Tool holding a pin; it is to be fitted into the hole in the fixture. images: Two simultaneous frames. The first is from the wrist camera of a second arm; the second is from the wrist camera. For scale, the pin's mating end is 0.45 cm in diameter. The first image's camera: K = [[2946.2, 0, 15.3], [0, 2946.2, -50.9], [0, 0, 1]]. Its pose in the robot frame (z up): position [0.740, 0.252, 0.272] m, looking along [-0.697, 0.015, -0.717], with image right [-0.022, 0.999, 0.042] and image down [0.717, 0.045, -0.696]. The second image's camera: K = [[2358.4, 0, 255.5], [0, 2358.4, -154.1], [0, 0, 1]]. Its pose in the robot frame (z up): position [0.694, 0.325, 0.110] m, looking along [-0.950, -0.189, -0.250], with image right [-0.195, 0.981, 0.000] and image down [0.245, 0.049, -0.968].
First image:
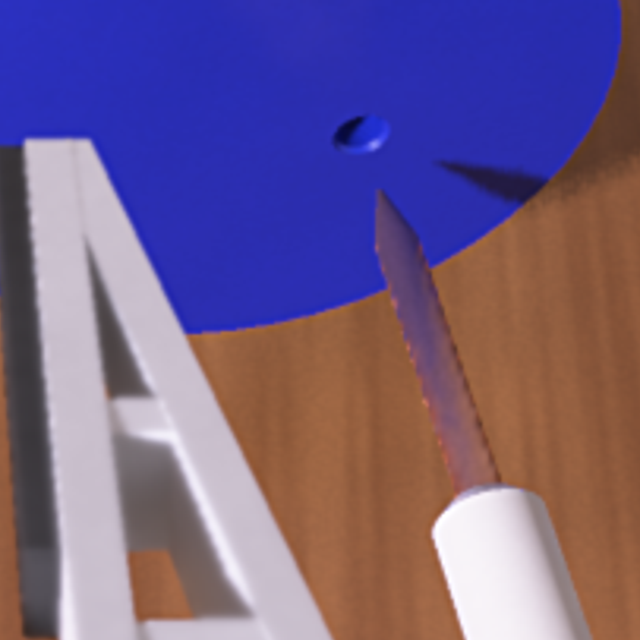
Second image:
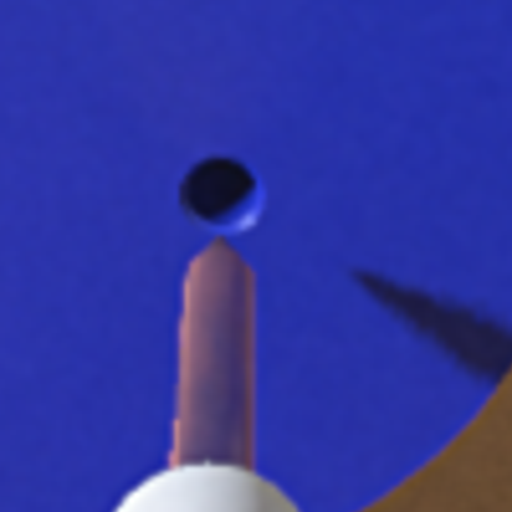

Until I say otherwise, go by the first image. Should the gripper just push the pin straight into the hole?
Yes. It's lined up and straight, so slide it straight in.
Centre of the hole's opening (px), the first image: [361, 135]
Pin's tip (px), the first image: [379, 190]
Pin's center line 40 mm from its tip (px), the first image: [491, 526]
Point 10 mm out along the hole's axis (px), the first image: [386, 210]
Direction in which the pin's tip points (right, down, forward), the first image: [-0.17, -0.71, 0.68]
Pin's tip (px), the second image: [221, 240]
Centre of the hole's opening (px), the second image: [222, 195]
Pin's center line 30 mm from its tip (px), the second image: [212, 464]
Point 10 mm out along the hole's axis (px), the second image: [220, 254]
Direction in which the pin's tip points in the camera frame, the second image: [0.00, -0.25, 0.97]
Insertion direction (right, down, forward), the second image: [0.00, -0.25, 0.97]
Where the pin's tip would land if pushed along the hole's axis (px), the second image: [222, 198]
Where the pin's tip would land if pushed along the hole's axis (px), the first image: [361, 136]
